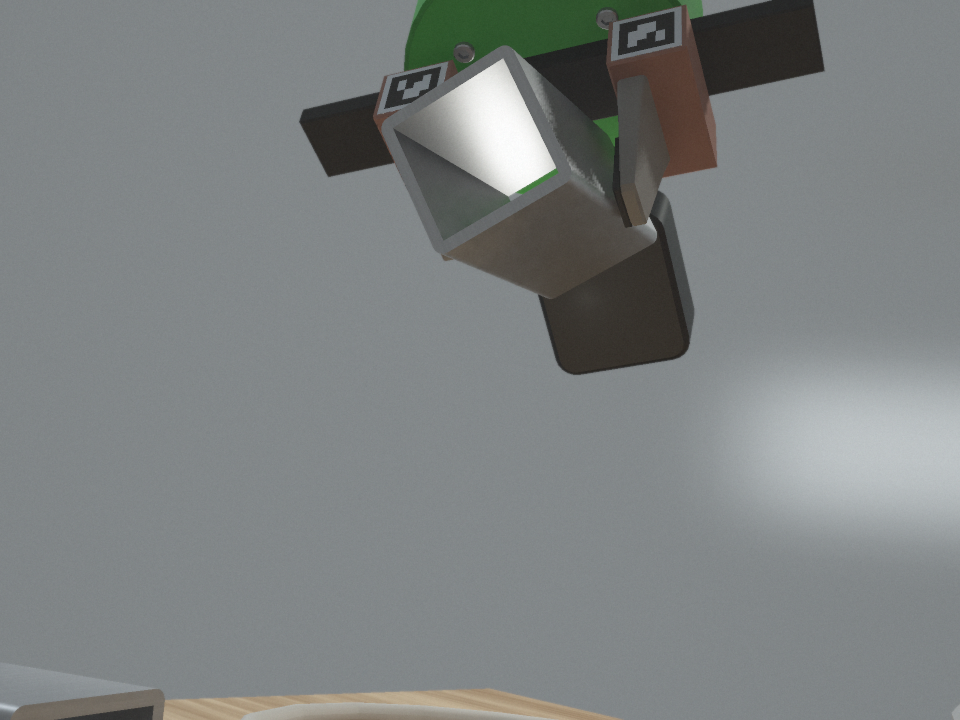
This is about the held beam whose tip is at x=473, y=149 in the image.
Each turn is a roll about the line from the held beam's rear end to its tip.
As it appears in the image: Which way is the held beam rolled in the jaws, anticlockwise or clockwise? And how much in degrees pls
18 degrees anticlockwise

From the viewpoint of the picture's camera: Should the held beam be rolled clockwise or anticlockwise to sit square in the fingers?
Clockwise
